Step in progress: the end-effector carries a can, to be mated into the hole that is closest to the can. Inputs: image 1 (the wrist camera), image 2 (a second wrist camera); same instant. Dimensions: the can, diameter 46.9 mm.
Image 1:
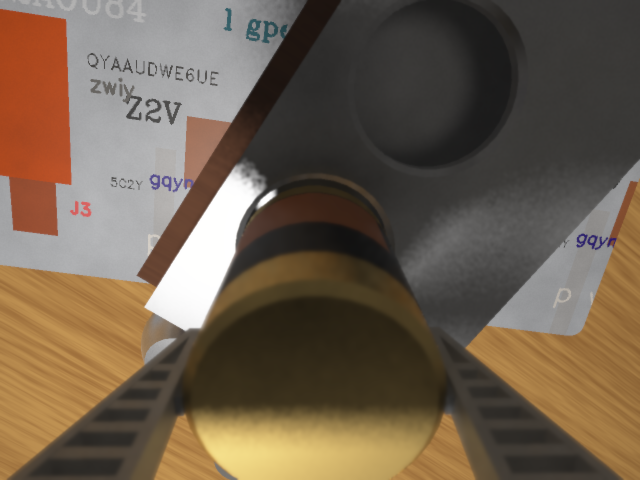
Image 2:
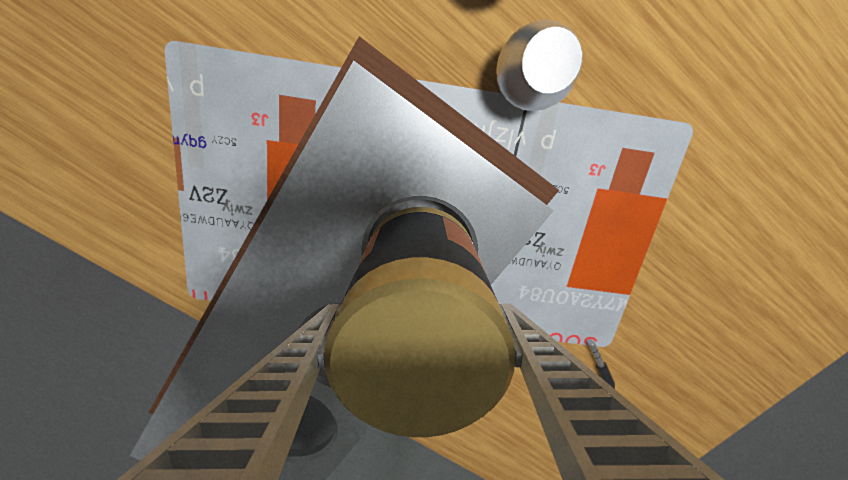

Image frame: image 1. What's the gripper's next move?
It's lined up and straight, so slide it straight in.
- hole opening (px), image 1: [314, 252]
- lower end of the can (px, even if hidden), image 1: [314, 256]
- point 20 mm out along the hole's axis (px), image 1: [315, 277]
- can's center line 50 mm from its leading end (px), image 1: [314, 340]
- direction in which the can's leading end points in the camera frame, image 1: [-0.01, -0.33, 0.94]
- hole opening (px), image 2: [419, 253]
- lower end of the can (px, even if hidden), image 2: [420, 257]
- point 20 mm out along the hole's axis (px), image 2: [419, 272]
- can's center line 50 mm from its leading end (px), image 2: [420, 320]
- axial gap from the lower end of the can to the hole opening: 4 mm
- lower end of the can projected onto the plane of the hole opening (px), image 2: [420, 254]
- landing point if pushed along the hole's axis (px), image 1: [314, 251]
